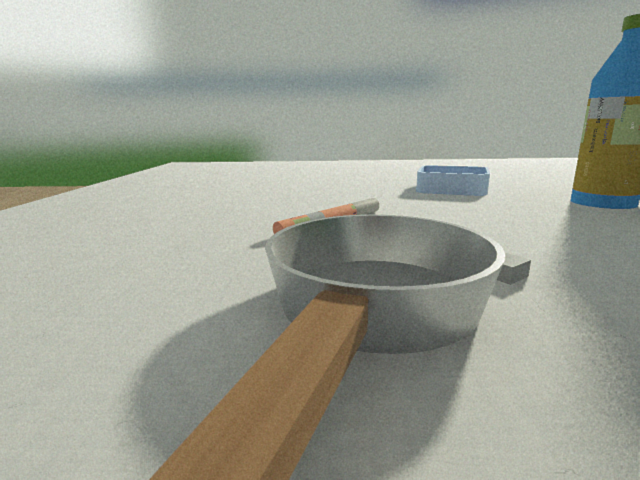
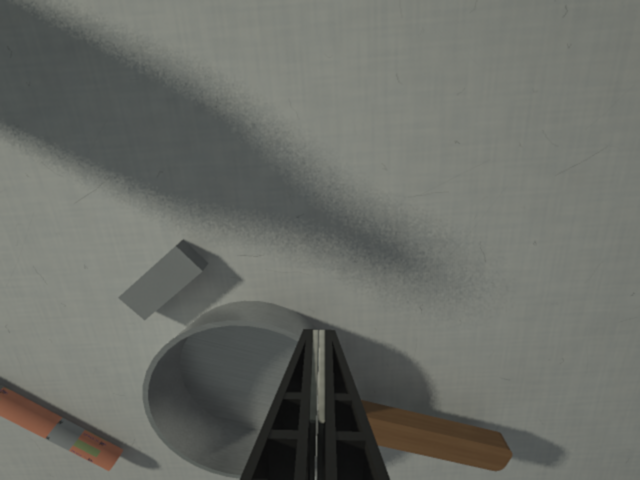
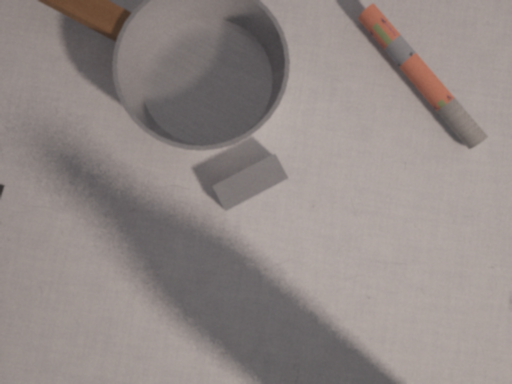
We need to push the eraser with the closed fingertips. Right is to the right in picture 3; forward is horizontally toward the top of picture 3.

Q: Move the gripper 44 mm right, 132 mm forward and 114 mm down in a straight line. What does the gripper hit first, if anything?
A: Nothing
